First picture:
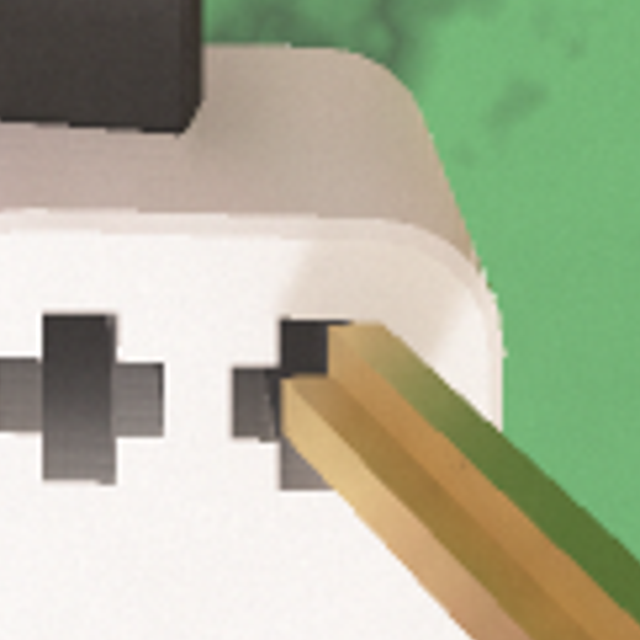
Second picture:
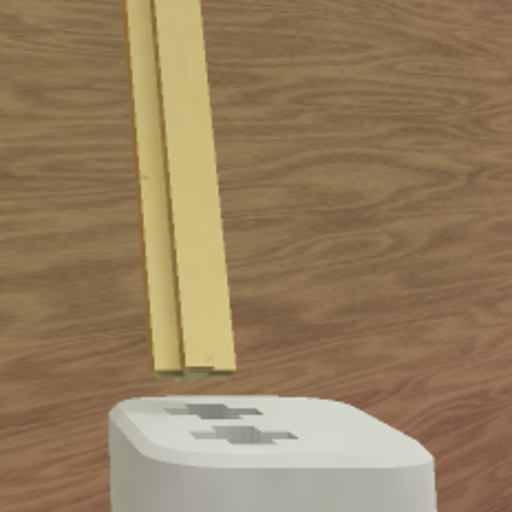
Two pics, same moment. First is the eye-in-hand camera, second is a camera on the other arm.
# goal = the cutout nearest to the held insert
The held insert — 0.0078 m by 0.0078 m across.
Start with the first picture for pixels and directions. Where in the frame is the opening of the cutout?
[315, 405]

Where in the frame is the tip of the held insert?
[351, 396]

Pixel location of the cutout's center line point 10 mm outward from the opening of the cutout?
[330, 476]

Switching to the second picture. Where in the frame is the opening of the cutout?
[213, 411]

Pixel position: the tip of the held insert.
[193, 377]

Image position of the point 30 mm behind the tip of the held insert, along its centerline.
[166, 77]

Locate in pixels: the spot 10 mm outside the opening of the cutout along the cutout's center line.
[209, 302]

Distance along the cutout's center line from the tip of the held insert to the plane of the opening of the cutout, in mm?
2.9 mm

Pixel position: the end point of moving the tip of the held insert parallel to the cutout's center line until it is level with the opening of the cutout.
[194, 408]

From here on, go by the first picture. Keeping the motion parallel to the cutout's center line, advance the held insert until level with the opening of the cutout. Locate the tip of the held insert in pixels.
[347, 377]

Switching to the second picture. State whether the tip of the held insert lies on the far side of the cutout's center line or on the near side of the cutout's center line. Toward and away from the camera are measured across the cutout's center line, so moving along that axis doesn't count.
far side

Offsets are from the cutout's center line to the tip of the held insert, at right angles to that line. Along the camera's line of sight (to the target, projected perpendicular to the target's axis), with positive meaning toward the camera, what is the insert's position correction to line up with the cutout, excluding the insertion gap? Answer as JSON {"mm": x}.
{"mm": 1.3}

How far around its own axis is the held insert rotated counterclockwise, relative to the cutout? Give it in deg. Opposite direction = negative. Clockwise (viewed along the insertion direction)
1.2

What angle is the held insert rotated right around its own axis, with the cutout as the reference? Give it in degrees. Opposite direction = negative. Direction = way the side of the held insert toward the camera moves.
1.2

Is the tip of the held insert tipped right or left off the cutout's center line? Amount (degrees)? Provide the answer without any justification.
right, 3.2°

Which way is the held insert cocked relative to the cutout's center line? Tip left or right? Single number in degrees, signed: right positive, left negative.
3.2

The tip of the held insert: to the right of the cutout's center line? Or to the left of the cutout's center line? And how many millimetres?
left, 1.8 mm

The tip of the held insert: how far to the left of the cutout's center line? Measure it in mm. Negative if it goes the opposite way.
1.8

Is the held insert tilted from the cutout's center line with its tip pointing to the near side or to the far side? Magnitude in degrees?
near side, 14.2°
